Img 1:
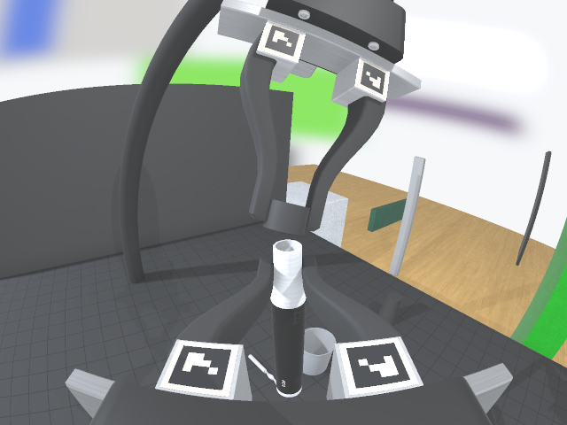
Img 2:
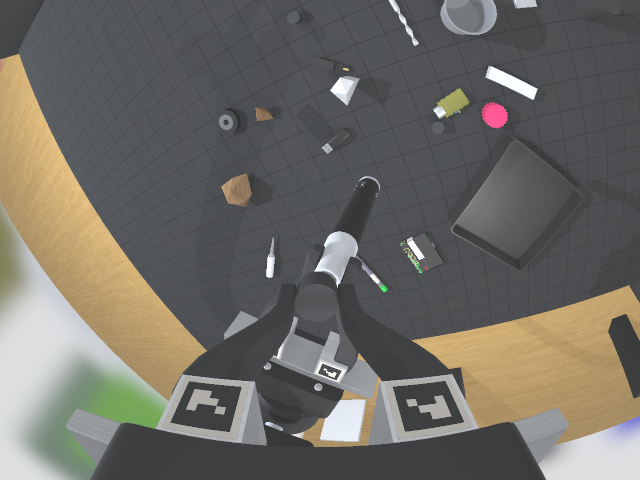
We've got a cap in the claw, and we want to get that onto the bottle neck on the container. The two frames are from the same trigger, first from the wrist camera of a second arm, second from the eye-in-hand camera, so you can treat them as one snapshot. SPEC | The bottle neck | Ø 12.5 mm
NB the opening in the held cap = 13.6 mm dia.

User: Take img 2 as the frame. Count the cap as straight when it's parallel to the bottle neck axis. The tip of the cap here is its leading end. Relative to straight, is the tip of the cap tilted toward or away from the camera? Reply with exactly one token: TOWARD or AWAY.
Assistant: AWAY
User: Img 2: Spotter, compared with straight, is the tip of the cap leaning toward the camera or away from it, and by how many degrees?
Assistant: Away from the camera, 20.4°
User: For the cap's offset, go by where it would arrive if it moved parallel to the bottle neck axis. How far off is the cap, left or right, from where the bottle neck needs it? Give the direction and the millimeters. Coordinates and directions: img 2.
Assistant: 1.7 mm left
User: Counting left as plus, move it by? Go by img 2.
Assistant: -1.7 mm
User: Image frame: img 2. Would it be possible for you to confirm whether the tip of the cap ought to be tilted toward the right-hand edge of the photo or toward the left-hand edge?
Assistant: It ought to be tilted toward the right-hand edge.
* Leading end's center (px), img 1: (283, 231)
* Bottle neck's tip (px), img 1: (287, 245)
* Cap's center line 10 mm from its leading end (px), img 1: (288, 207)
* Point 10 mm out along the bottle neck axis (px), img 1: (287, 224)
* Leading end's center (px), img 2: (317, 289)
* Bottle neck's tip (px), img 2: (325, 280)
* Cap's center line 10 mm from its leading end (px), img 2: (317, 301)
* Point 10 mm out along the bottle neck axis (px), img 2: (318, 295)
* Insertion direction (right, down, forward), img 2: [0.31, -0.53, 0.79]
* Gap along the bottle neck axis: 7.0 mm
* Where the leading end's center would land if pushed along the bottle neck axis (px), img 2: (322, 279)
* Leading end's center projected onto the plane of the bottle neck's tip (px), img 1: (283, 246)
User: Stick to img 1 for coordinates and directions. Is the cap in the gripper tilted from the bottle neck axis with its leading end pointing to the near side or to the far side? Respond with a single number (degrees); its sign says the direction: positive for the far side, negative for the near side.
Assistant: -19.0
